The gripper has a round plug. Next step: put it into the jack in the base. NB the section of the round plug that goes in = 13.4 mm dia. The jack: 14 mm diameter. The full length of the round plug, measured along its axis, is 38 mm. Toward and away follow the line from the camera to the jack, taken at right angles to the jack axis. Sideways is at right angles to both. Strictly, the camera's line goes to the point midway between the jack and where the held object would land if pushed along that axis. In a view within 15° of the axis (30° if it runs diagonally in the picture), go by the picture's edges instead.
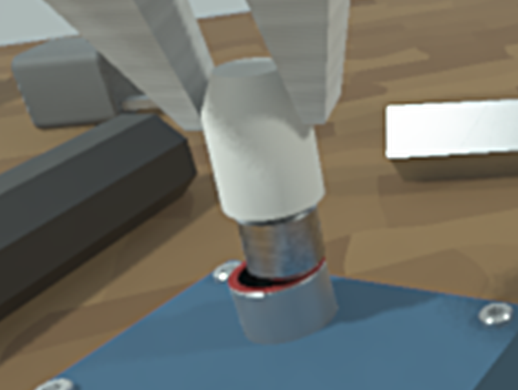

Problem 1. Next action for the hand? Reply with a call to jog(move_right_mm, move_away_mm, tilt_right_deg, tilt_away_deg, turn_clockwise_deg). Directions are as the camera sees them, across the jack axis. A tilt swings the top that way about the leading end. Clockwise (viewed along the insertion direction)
jog(-1.9, 3.5, -3, 2, 0)
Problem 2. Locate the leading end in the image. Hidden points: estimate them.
[288, 267]
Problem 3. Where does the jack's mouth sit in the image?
[277, 268]
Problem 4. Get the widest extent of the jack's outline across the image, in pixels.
82 px
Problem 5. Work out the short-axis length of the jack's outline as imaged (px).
34 px
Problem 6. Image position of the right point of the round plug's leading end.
[315, 260]
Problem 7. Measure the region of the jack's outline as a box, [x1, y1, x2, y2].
[237, 249, 316, 289]
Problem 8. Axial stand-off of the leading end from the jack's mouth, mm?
1.4 mm
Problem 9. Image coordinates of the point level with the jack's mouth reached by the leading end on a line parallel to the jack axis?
[290, 273]
